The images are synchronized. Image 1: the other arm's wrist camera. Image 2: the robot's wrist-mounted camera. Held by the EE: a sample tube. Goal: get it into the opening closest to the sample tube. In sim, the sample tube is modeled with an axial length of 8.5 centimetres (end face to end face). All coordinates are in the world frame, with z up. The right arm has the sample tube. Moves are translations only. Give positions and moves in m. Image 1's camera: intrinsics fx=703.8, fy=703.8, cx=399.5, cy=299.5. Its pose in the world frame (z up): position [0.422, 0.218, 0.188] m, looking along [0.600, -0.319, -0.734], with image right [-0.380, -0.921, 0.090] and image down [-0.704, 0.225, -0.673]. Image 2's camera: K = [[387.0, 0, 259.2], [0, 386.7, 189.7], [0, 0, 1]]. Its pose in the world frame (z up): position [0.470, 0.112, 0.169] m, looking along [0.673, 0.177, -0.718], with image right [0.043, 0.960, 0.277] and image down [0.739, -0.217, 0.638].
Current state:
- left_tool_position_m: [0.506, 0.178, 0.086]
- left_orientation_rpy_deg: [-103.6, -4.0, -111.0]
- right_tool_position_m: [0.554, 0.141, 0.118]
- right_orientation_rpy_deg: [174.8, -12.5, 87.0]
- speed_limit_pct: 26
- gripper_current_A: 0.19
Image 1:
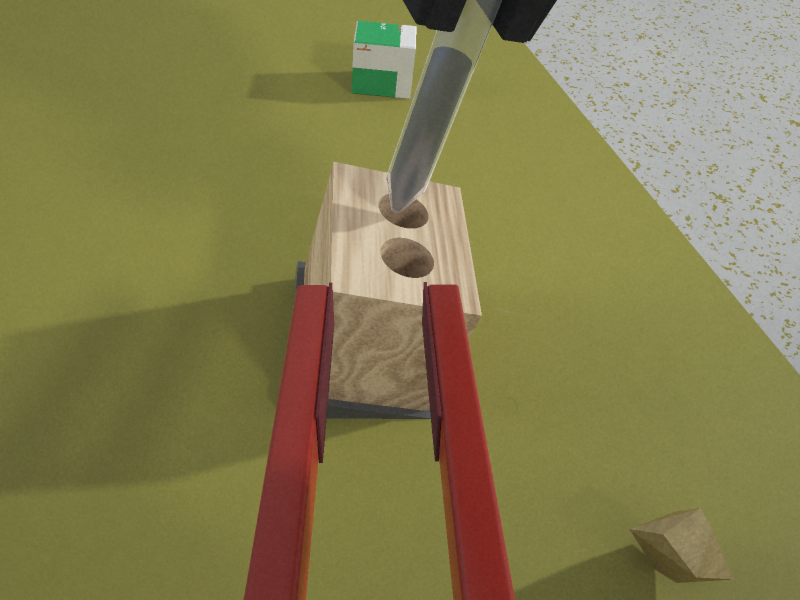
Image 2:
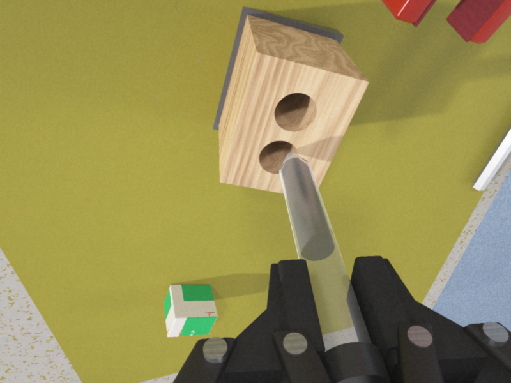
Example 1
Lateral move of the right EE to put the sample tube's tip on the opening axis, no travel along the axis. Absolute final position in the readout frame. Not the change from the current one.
[0.556, 0.137, 0.117]
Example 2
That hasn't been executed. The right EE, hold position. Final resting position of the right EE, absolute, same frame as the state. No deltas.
[0.554, 0.141, 0.118]
